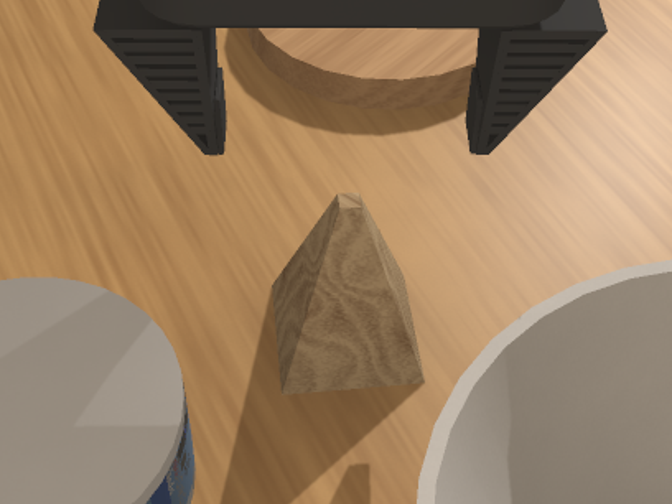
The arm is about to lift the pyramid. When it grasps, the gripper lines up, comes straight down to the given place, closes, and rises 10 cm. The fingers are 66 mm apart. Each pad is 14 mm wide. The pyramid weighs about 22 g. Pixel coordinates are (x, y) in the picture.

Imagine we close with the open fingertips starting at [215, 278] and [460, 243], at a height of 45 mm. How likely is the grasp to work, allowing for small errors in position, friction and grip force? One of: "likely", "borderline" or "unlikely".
borderline
